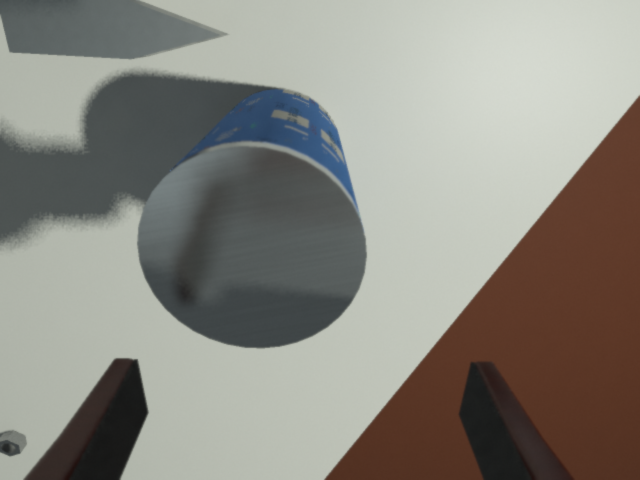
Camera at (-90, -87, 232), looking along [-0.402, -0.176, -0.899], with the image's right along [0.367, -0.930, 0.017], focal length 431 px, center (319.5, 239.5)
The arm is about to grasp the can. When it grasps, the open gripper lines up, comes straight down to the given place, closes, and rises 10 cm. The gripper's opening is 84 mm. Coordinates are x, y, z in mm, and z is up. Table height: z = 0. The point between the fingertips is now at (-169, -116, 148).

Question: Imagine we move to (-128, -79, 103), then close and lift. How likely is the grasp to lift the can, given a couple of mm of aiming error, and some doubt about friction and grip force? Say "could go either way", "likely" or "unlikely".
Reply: could go either way

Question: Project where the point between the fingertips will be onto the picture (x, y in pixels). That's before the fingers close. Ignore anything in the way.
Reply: (241, 149)

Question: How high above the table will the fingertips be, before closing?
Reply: 103 mm
